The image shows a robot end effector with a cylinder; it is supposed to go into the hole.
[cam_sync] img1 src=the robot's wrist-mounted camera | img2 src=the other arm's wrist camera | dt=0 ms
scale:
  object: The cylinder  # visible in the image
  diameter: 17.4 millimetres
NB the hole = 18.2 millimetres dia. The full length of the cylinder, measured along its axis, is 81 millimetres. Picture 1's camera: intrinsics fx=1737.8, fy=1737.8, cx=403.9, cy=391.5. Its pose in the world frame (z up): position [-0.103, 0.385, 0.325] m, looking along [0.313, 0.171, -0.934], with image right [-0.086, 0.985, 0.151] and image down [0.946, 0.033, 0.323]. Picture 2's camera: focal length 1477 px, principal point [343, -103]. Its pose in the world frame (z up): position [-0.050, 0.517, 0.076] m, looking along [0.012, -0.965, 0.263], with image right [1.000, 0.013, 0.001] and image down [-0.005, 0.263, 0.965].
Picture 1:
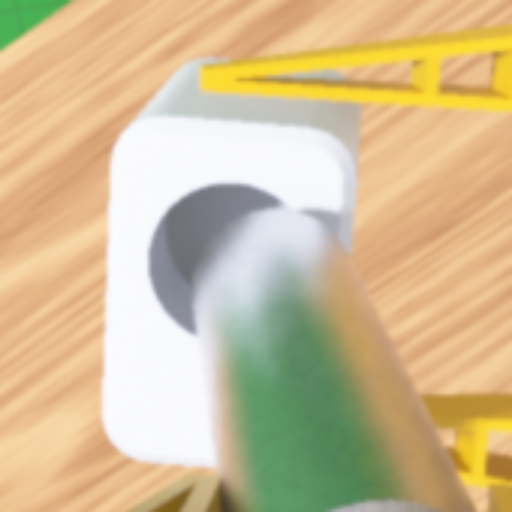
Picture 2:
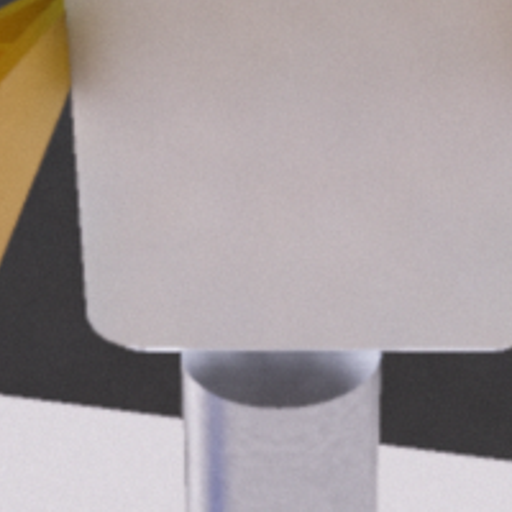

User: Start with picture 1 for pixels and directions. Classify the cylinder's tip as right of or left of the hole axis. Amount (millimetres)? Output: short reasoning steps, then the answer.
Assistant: Tip at [274, 290], hole at [231, 265]
Gap along the axis ≈ 5.2 mm
Pushed straight in, it lands at [277, 278]
Its miss has a component of 45.7 px right
Scale that way ≈ 9.26 px/mm
Offset = 45.7 / 9.26 = 4.9 mm
=> Right, 4.9 mm

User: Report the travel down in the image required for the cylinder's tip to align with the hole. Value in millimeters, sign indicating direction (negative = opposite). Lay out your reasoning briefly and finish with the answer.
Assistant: Tip at [274, 290], hole at [231, 265]
Gap along the axis ≈ 5.2 mm
Pushed straight in, it lands at [277, 278]
Its miss has a component of 13.2 px down in the image
Scale that way ≈ 9.01 px/mm
Offset = 13.2 / 9.01 = 1.5 mm
=> -1.5

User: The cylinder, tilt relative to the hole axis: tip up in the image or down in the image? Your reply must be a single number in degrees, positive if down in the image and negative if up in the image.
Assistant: -1

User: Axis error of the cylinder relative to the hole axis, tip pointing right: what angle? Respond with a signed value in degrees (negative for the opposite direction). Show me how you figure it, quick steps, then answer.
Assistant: Tip at [274, 290]
50 mm back along its center line: [325, 454]
If it were straight, that would be at [238, 449]
The difference has a component of 86.8 px right
At about 12.8 px/mm, that's 86.8 / 12.8 = 6.8 mm
Its rear end leans asin(6.8 / 50) = 8° that way, so its tip points left
=> -8
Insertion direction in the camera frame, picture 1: [-0.01, -0.30, 0.95]
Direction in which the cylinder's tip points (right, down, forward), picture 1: [-0.15, -0.31, 0.94]
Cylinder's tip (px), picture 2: [281, 349]
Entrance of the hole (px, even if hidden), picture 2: [270, 265]
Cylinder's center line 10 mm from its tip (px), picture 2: [281, 448]
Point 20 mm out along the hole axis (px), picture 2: [272, 438]
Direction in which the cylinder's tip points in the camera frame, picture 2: [0.01, -0.96, -0.27]
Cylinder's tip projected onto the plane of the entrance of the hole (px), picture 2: [281, 301]

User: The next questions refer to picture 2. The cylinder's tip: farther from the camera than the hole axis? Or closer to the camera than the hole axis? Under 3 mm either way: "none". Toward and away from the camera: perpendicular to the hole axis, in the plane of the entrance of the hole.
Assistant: Closer
